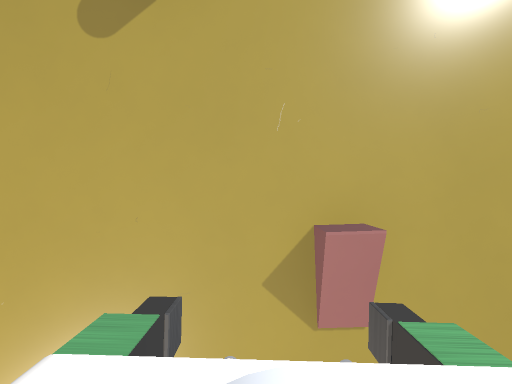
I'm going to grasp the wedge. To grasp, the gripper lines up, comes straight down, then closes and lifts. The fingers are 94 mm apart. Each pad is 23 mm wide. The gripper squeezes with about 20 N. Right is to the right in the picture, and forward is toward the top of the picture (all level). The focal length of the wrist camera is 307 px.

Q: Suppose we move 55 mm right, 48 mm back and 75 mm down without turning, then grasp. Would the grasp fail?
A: Yes

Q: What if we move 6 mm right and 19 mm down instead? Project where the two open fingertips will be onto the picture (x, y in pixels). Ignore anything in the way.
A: [199, 305] and [366, 310]
